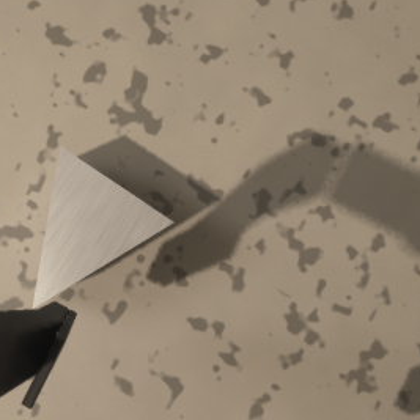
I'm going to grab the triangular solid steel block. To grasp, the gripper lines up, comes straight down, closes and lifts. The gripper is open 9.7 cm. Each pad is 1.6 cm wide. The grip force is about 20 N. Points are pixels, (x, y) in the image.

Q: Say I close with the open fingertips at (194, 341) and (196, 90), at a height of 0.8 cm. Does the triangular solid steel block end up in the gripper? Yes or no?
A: No
